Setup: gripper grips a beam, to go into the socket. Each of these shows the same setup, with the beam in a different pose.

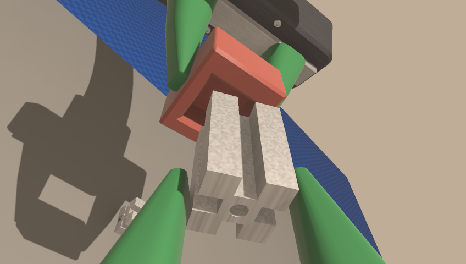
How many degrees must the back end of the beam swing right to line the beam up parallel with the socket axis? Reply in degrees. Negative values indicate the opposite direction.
0

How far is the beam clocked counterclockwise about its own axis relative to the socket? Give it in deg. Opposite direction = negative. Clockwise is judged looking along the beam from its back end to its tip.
19

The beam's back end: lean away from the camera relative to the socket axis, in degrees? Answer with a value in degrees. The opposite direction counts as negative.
0

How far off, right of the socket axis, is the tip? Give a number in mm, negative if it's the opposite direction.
7.6

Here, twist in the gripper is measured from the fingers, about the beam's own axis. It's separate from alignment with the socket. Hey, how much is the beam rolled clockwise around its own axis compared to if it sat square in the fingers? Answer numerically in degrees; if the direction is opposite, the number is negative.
18

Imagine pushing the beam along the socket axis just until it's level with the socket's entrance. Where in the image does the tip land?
(234, 95)

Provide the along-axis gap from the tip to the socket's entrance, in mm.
27.3

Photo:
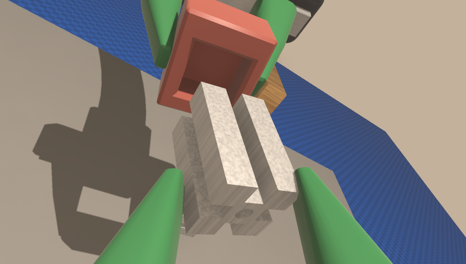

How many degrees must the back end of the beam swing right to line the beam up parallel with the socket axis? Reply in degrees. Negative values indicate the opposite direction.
-8

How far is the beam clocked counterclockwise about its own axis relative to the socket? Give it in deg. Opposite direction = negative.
-6

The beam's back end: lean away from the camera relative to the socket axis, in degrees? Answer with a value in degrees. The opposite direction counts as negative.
9

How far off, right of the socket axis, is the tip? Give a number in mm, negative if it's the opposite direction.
-0.1

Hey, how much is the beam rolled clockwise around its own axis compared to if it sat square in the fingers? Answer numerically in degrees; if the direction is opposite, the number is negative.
30

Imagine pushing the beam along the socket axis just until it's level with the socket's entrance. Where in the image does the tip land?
(214, 78)

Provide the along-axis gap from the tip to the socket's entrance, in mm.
33.4

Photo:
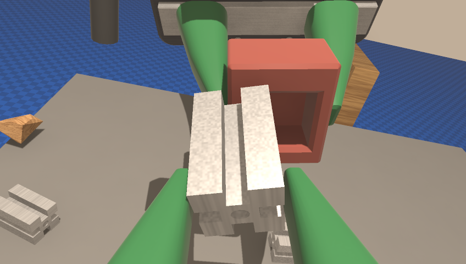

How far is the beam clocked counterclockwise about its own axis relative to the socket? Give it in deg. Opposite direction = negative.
7

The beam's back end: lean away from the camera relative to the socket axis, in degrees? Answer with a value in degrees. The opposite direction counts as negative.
11

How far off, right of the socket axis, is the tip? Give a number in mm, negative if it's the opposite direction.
-19.3

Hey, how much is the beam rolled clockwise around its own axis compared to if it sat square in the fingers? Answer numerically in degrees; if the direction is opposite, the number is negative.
-7

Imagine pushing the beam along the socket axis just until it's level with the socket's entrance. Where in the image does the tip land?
(235, 111)

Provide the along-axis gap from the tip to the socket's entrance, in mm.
3.1
